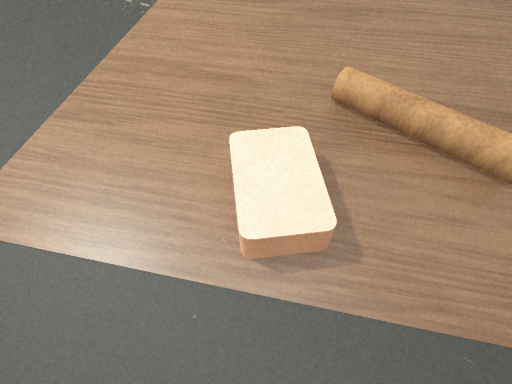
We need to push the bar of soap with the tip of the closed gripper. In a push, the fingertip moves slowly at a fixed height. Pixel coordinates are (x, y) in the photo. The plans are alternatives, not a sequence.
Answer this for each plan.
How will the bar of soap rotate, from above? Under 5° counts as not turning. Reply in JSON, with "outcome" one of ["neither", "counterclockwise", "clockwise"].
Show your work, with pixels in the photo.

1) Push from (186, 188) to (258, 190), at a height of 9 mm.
Center of mass: (276, 187)
Looking along the push, its line passes 1 mm right of the center of mass.
That leaves almost no lever to turn it.
Answer: {"outcome": "neither"}

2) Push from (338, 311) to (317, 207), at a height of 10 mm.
Center of mass: (276, 187)
Looking along the push, its line passes 23 mm right of the center of mass.
Pushing on the right turns it counterclockwise.
Answer: {"outcome": "counterclockwise"}

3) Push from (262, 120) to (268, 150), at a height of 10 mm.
Center of mass: (276, 187)
The line of the push goes through the center of mass.
That leaves almost no lever to turn it.
Answer: {"outcome": "neither"}

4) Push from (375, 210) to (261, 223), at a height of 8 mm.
Center of mass: (276, 187)
Looking along the push, its line passes 23 mm left of the center of mass.
Pushing on the left turns it clockwise.
Answer: {"outcome": "clockwise"}

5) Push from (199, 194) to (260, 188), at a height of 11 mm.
Center of mass: (276, 187)
Looking along the push, its line passes 1 mm left of the center of mass.
That leaves almost no lever to turn it.
Answer: {"outcome": "neither"}

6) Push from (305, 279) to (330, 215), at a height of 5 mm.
Center of mass: (276, 187)
Looking along the push, its line passes 37 mm right of the center of mass.
Pushing on the right turns it counterclockwise.
Answer: {"outcome": "counterclockwise"}
